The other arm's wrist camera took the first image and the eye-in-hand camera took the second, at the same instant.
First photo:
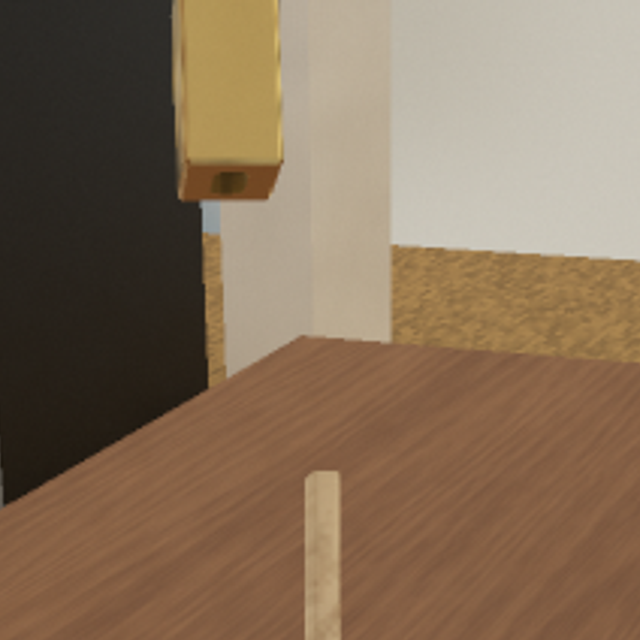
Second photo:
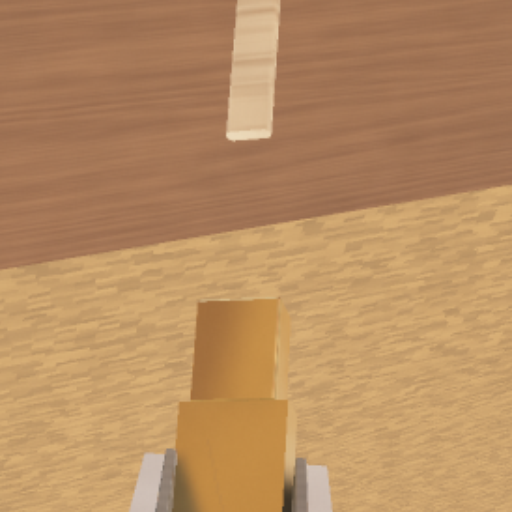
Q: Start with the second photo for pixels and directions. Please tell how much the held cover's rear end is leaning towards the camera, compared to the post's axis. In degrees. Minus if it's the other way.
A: -1

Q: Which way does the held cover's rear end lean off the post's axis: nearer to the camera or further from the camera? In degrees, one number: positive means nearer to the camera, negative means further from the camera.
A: -1

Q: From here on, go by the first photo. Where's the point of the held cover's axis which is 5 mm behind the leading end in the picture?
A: (226, 105)

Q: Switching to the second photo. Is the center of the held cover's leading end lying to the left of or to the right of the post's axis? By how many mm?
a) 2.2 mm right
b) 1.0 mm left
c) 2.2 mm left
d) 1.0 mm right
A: d

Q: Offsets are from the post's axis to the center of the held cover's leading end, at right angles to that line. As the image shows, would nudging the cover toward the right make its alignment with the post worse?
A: Yes

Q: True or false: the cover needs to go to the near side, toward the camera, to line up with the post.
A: True

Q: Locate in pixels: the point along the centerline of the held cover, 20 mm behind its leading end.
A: (234, 476)

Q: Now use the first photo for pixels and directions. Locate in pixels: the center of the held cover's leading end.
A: (229, 183)

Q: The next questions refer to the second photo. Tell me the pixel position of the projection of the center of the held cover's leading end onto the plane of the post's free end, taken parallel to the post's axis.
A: (255, 162)

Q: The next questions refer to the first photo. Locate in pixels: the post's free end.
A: (322, 476)

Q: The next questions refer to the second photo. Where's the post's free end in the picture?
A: (248, 135)

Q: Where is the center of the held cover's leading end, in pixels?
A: (244, 308)

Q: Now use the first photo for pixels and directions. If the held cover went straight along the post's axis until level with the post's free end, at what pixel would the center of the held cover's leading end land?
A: (231, 476)

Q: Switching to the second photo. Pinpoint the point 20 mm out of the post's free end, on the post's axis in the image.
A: (236, 293)

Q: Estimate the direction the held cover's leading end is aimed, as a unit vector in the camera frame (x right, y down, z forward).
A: [0.07, -0.96, 0.29]

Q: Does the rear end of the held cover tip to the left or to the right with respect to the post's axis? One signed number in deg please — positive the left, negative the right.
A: 0

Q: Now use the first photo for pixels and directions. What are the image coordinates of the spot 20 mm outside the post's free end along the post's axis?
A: (320, 168)

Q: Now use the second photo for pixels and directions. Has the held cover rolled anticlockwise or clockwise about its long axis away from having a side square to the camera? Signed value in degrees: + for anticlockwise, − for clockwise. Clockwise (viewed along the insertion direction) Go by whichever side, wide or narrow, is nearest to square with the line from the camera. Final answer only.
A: 14
